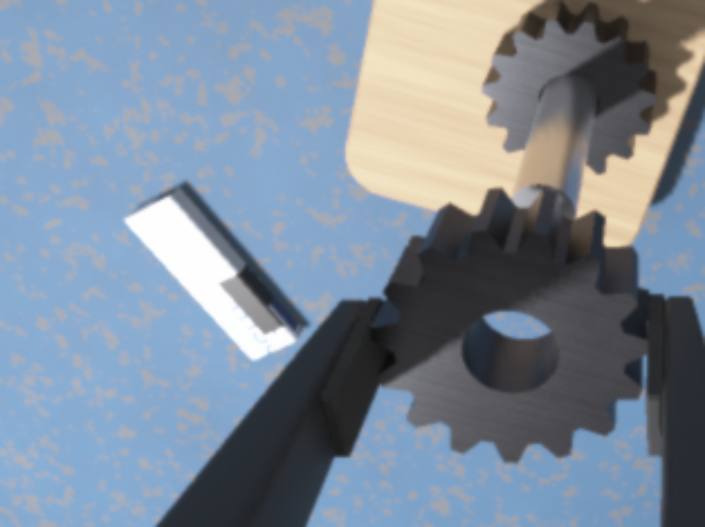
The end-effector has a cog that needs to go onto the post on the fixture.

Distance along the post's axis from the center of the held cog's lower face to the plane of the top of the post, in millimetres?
26.0 mm
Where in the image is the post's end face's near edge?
(548, 185)
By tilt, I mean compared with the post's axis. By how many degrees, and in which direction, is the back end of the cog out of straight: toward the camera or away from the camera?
5.1°, toward the camera
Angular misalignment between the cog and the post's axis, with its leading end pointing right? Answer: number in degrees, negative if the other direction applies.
-0.1
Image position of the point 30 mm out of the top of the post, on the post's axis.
(516, 316)
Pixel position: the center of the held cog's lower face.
(522, 301)
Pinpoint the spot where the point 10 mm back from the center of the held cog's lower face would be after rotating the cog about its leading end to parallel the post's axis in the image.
(512, 342)
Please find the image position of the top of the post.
(541, 214)
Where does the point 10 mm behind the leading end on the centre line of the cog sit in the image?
(514, 337)
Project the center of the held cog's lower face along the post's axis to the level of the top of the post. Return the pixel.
(543, 214)
